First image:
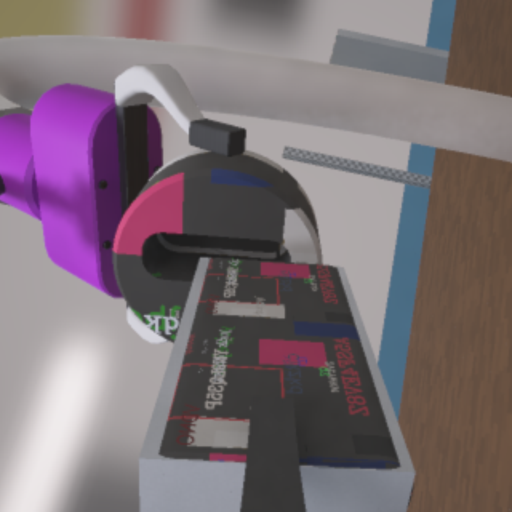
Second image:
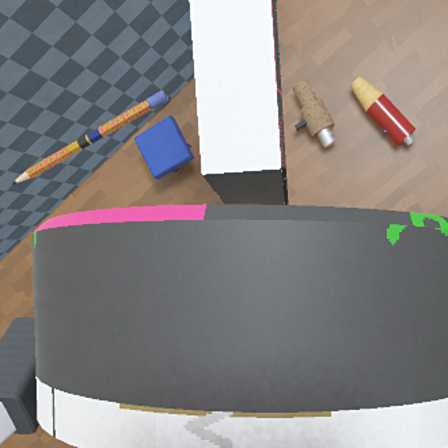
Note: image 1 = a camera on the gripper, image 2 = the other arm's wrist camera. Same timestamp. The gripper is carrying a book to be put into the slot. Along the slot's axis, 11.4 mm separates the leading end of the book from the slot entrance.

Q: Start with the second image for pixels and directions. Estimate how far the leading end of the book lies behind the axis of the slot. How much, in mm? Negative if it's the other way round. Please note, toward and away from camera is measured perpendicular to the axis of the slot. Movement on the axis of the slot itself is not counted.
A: 24

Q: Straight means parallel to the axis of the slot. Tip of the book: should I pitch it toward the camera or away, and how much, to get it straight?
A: Away, 2°

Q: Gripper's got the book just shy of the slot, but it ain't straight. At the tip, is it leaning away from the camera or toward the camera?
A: Toward

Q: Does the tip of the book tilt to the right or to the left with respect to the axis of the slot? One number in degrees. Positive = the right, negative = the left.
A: 4

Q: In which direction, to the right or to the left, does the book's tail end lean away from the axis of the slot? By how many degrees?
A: 4 deg left

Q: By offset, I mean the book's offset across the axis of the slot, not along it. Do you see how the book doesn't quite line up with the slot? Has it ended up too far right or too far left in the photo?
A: It's ended up too far right.
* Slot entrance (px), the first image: (216, 260)
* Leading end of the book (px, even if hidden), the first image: (272, 280)
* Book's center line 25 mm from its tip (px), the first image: (272, 310)
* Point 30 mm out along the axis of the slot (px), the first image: (207, 297)
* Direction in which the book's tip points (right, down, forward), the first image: [-0.01, -0.36, 0.93]
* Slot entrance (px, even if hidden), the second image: (238, 234)
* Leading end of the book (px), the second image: (252, 198)
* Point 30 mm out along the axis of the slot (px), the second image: (239, 89)
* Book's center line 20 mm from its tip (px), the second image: (247, 119)
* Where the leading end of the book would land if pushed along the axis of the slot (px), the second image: (252, 242)
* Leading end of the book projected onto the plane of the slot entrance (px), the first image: (272, 267)

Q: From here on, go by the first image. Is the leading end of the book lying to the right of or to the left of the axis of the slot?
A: Right
